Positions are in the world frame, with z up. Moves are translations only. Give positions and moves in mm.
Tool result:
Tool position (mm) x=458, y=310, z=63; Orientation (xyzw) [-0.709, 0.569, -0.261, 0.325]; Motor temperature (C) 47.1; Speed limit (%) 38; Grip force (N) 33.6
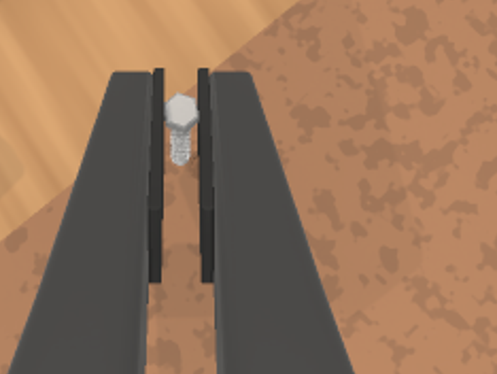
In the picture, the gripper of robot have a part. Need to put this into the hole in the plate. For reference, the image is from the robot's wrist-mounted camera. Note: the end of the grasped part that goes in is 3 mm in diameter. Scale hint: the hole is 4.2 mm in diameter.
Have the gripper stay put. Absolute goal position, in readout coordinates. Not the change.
x=458, y=310, z=63

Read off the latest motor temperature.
47.1 C
